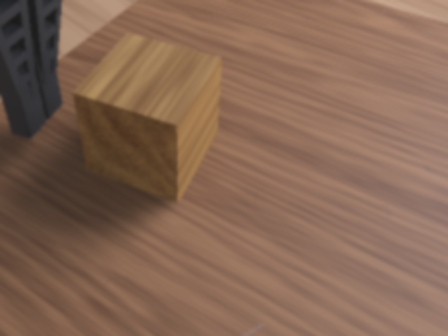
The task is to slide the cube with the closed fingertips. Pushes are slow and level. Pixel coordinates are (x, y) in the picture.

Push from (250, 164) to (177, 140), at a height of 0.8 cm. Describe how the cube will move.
It slides along with almost no turn.
